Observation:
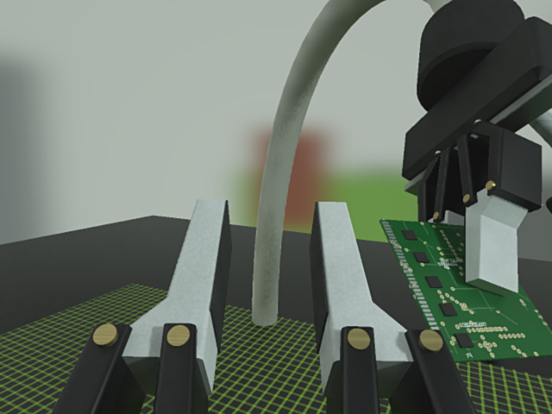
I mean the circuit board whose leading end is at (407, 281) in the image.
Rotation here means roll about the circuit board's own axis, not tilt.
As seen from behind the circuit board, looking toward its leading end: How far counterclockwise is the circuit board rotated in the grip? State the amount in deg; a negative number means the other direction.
-19.3

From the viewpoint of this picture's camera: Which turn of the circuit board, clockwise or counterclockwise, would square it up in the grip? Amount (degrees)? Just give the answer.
19.3° clockwise
